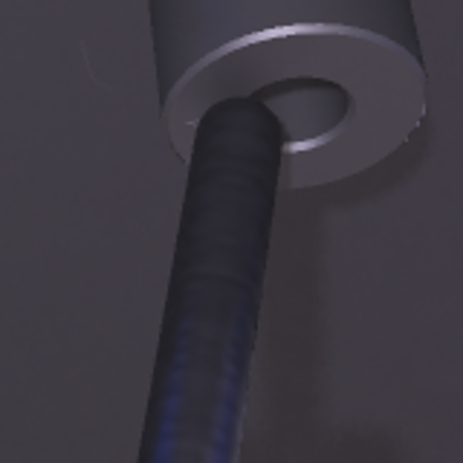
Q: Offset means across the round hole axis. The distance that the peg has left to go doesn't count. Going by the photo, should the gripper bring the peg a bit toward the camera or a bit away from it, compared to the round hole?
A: A bit away from the camera, 2.0 mm.
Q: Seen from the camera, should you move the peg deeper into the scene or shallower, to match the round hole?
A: Deeper
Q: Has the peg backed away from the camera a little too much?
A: No
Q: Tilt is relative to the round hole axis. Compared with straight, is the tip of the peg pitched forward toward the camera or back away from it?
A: The tip is pitched back away from the camera.
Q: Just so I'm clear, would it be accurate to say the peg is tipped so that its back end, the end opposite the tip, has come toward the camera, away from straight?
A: Yes
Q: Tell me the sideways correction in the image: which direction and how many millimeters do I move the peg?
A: Right, 3.2 mm
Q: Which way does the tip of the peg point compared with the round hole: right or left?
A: Right
